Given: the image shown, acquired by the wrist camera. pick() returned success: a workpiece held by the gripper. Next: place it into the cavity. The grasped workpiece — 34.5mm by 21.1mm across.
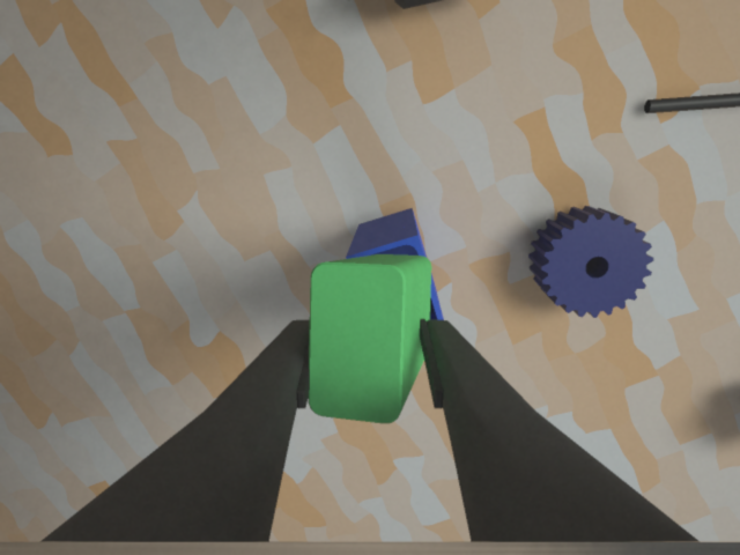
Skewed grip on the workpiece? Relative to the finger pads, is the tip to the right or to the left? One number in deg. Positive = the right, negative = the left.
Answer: 13
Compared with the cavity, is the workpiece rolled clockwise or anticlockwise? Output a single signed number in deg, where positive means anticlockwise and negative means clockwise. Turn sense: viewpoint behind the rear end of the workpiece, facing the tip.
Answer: -18
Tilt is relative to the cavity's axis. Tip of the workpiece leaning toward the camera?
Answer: No
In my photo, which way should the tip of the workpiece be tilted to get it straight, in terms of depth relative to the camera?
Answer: Toward the camera
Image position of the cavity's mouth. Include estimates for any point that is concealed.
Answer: (398, 298)
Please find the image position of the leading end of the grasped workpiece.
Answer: (398, 306)
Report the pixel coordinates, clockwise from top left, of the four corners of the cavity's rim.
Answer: (352, 260), (414, 241), (442, 334), (383, 350)
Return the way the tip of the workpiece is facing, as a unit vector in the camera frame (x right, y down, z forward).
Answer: [0.22, -0.08, 0.97]
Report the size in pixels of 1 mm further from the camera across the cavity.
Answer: 2.7
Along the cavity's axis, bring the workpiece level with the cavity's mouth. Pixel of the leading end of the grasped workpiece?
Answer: (398, 298)
